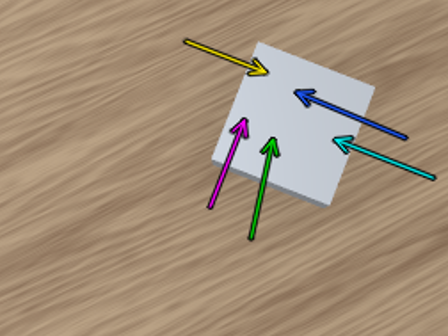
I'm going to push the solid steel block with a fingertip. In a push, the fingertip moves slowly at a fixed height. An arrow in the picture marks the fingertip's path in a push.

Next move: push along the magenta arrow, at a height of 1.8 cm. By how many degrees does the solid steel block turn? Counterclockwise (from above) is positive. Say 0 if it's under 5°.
-37
